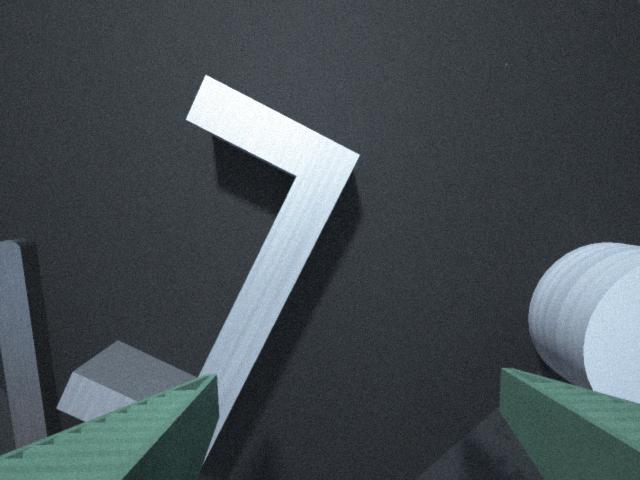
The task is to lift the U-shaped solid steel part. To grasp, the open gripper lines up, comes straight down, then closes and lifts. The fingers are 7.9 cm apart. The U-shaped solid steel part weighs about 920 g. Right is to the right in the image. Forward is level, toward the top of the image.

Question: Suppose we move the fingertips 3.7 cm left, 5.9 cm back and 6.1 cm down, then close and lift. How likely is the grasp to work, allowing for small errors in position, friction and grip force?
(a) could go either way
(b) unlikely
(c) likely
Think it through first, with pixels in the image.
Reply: Open fingertips: (180, 444) and (349, 441)
Their height above the table: 0.7 cm
Way in: clear.
The fingers overlap it by 2.4 cm from their tips.
They only catch its edge, so the first finger pushes it aside.
Answer: b

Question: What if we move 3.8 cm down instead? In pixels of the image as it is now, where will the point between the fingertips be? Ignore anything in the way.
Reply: (348, 339)

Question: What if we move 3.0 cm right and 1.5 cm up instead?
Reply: (493, 428)
